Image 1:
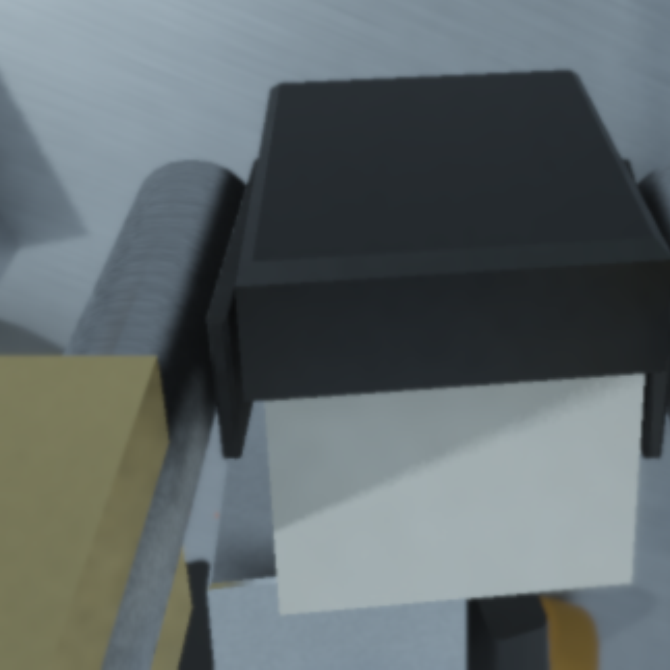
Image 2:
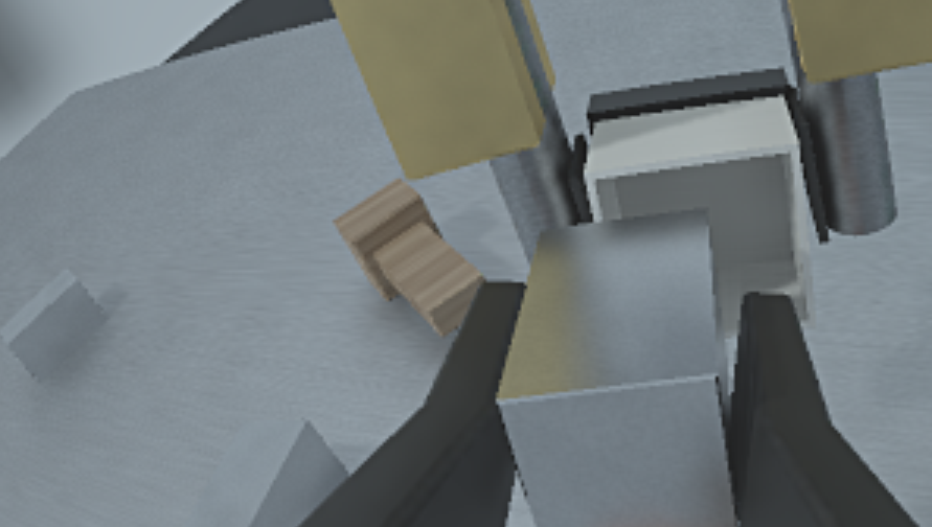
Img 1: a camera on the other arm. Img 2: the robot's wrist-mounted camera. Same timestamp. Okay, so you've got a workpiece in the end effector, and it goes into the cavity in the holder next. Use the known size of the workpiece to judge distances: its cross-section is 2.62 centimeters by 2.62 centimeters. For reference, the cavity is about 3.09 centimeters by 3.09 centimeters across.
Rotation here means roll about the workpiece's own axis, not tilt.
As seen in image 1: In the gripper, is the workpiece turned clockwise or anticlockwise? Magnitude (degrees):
11 degrees clockwise
